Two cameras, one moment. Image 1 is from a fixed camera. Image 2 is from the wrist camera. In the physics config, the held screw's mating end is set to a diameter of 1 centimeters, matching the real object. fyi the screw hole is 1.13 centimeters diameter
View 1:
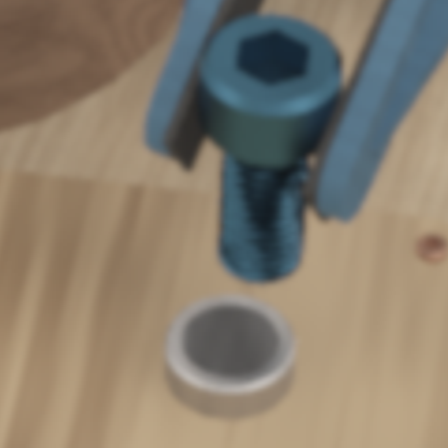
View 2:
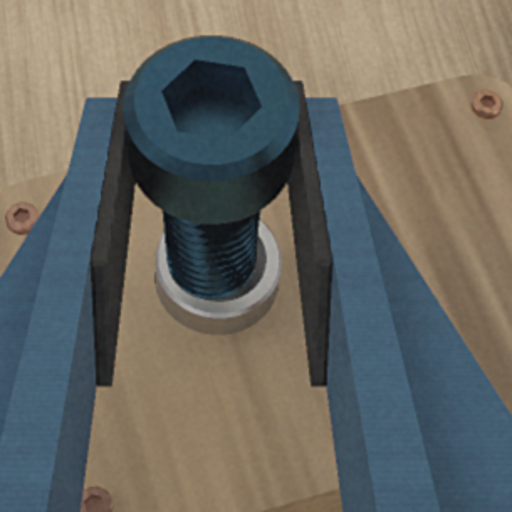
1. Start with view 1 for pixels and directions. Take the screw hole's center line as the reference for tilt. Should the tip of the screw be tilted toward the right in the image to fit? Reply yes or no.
yes
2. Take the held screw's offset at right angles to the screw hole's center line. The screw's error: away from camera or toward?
Away from the camera.
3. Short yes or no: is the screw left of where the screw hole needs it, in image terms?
No
